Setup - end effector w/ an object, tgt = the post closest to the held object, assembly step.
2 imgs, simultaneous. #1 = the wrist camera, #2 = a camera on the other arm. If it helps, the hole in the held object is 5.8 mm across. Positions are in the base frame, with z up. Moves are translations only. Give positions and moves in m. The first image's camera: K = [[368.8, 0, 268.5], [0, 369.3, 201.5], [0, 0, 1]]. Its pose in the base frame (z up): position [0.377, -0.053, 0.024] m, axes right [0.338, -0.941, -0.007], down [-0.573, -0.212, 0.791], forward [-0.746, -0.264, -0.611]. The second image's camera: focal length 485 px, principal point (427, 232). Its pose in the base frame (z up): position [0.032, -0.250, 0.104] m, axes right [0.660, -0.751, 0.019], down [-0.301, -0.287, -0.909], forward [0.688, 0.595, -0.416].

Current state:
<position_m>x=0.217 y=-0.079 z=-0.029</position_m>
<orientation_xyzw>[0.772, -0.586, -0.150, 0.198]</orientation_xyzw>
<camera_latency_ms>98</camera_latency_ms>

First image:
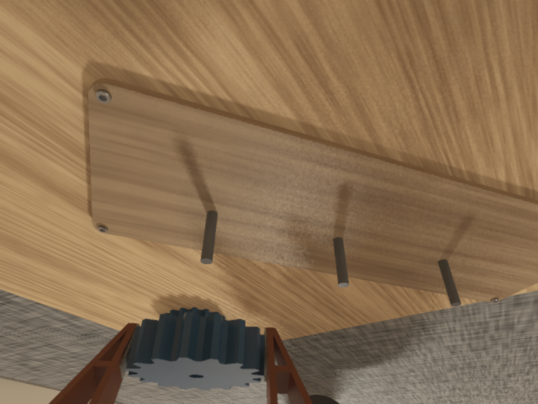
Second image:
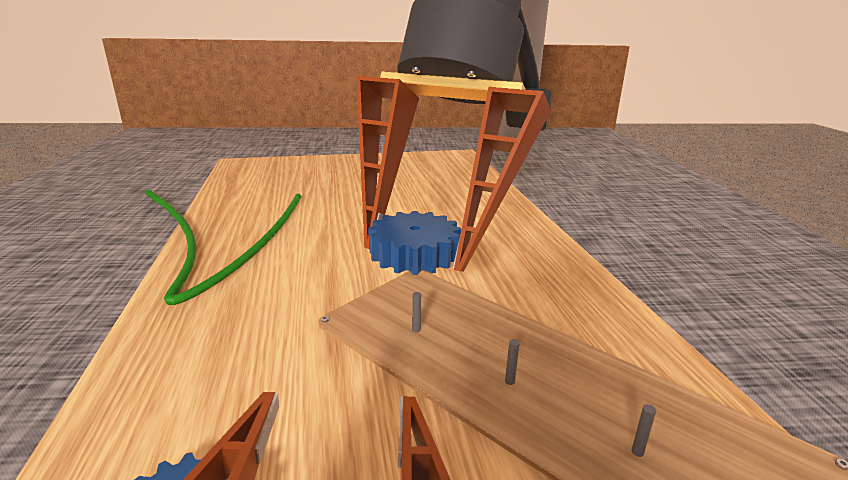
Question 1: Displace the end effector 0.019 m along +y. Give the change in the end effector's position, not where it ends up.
x=0.000 y=0.019 z=0.000
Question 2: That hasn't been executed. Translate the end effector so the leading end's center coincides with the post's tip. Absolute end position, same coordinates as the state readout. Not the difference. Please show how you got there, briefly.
Now at x=0.217 y=-0.079 z=-0.029
Move by x=0.005 y=0.002 z=-0.032
x: 0.217 + 0.005 = 0.222
y: -0.079 + 0.002 = -0.077
z: -0.029 - 0.032 = -0.061
Final answer: x=0.222 y=-0.077 z=-0.061
